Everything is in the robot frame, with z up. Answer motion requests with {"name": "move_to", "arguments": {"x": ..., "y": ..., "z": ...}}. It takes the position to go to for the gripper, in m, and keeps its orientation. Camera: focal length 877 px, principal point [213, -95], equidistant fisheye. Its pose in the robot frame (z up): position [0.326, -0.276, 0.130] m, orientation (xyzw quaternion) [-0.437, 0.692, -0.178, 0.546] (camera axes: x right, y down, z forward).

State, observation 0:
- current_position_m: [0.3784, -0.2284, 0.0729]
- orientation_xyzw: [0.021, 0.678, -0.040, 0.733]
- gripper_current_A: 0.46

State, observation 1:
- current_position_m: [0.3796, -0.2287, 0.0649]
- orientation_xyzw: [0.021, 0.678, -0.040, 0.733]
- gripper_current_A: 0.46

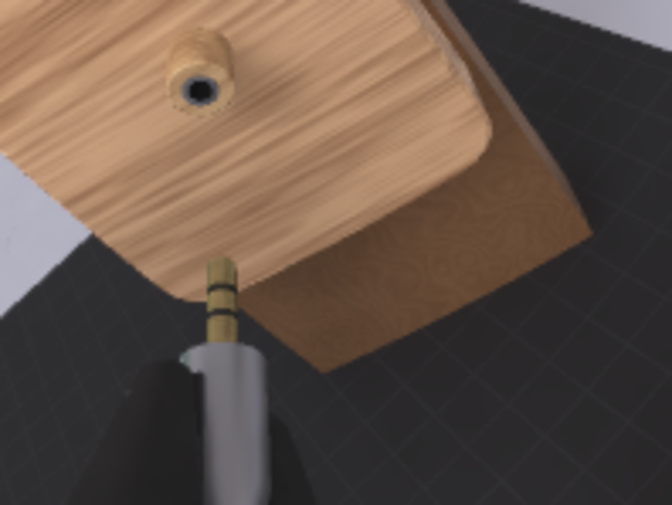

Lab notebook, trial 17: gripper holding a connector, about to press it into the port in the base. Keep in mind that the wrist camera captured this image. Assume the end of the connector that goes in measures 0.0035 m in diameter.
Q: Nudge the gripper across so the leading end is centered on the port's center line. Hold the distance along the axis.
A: {"name": "move_to", "arguments": {"x": 0.3796, "y": -0.2259, "z": 0.0650}}
